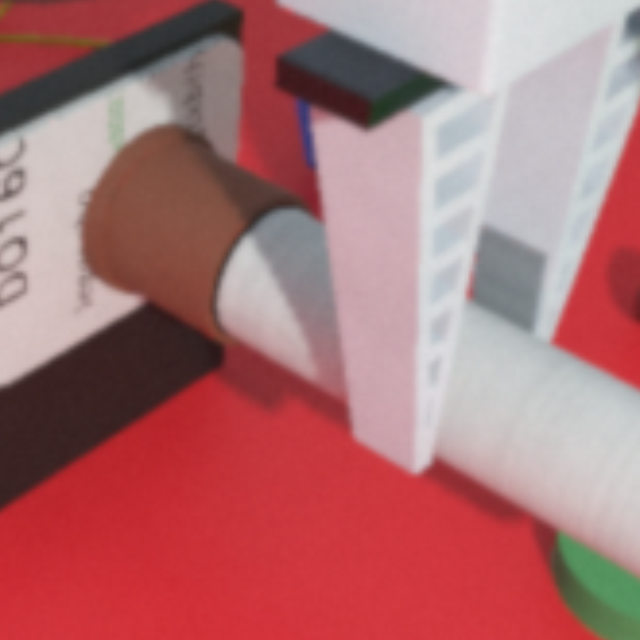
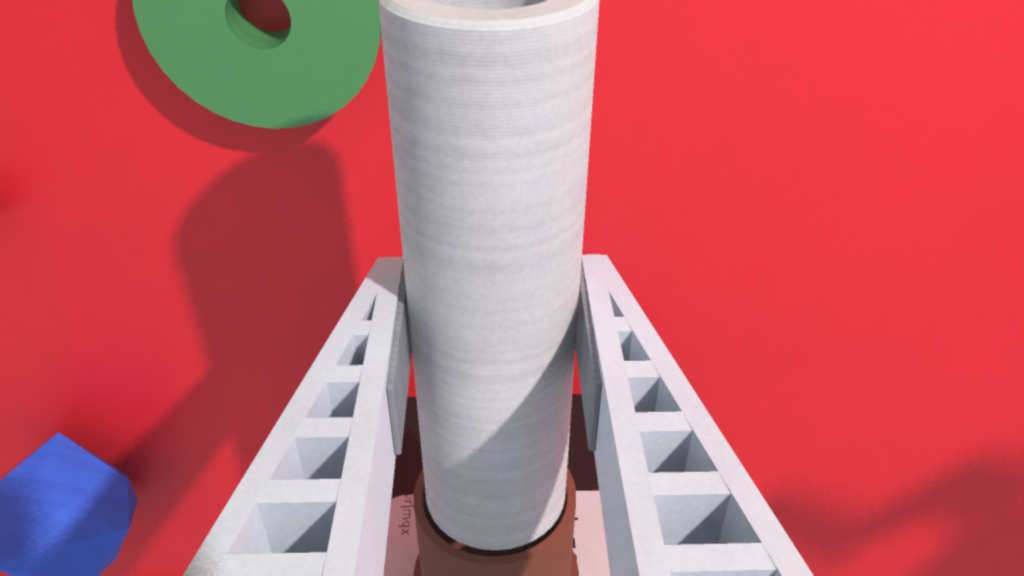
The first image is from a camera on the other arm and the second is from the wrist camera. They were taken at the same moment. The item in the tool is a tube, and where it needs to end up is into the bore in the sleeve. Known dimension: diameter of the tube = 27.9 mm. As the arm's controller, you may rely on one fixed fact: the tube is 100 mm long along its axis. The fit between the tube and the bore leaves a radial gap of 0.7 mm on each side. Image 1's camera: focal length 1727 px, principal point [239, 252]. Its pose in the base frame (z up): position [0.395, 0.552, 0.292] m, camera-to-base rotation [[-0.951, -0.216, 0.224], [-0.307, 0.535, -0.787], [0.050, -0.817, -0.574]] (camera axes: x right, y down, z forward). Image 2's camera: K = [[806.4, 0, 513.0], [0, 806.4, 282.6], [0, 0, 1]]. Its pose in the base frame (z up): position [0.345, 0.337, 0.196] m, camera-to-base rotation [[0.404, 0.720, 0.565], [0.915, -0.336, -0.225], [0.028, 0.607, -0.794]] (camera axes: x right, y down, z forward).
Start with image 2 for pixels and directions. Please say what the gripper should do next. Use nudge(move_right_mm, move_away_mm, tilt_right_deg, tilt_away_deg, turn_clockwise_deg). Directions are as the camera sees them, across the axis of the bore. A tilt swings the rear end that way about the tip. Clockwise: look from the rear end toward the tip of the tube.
nudge(-0.2, 0.1, 0, 0, 0)
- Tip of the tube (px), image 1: [265, 273]
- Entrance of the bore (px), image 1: [261, 270]
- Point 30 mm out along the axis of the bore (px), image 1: [380, 337]
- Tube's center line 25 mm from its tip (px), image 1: [364, 328]
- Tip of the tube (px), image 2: [495, 489]
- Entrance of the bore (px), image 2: [495, 493]
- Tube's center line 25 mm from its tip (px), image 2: [494, 401]
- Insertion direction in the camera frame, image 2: [0.00, 0.79, 0.61]
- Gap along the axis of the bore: 1.2 mm
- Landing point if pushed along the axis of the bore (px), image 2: [495, 493]
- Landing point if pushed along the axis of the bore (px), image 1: [261, 270]
